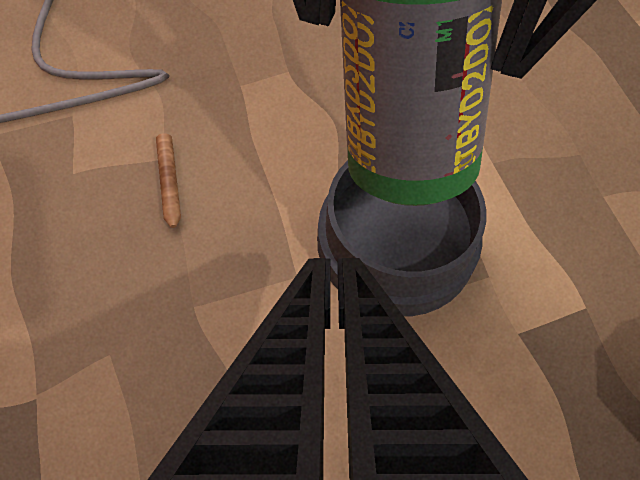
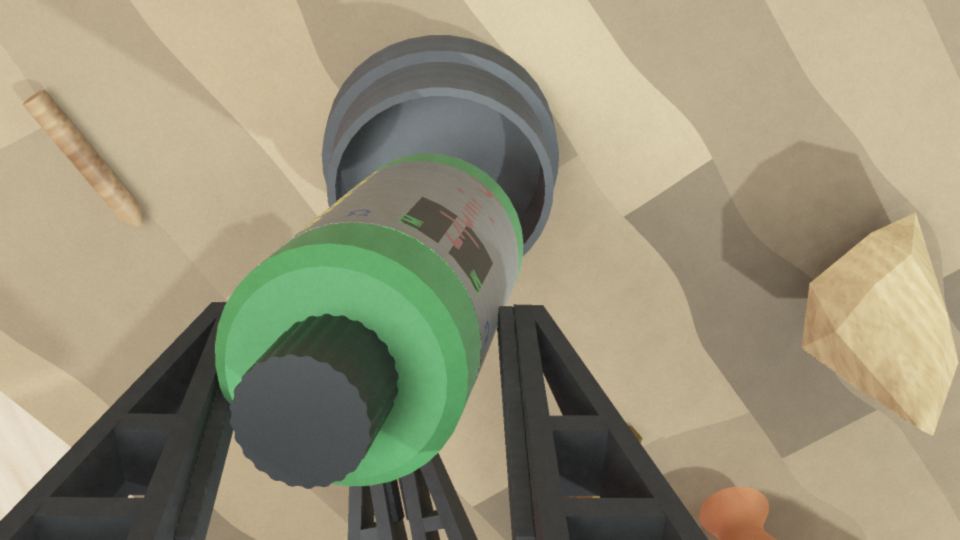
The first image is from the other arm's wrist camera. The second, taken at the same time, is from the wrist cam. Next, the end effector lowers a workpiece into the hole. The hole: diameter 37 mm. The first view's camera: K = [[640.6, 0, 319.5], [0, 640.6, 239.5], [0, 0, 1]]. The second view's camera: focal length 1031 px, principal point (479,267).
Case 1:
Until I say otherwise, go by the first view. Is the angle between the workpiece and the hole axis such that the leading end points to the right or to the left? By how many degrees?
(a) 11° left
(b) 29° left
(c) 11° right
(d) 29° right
c
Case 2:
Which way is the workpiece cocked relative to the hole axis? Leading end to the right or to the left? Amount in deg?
Right, 11°
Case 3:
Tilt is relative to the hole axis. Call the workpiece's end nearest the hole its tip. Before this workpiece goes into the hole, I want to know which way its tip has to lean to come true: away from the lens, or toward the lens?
Away from the lens
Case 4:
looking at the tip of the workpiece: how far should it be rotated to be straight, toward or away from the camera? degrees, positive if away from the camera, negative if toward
+15°
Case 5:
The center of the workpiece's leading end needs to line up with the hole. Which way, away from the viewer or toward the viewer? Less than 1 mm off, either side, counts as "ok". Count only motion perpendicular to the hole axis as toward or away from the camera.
ok
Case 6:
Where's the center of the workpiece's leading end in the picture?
(413,169)
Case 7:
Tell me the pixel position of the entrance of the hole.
(407,205)
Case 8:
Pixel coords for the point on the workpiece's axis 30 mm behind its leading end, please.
(417,47)
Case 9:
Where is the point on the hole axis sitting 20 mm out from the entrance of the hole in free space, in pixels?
(420,157)
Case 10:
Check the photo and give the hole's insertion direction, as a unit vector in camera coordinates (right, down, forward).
[-0.03, 0.49, 0.87]
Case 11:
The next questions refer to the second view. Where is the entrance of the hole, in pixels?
(440,193)
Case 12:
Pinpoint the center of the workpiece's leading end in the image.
(434,240)
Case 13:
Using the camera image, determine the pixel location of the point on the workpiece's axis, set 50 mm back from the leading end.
(350,354)
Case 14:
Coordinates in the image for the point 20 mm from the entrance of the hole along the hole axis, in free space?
(440,253)
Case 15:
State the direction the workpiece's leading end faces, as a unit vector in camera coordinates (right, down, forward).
[0.16, -0.29, 0.94]
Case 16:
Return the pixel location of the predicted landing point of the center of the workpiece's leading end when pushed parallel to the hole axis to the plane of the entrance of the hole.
(435,195)
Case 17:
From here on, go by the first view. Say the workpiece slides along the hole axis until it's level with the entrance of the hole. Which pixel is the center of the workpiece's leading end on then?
(403,205)
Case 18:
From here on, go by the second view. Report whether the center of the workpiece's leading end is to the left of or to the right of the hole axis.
Left
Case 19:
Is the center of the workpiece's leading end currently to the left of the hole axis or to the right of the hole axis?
Left
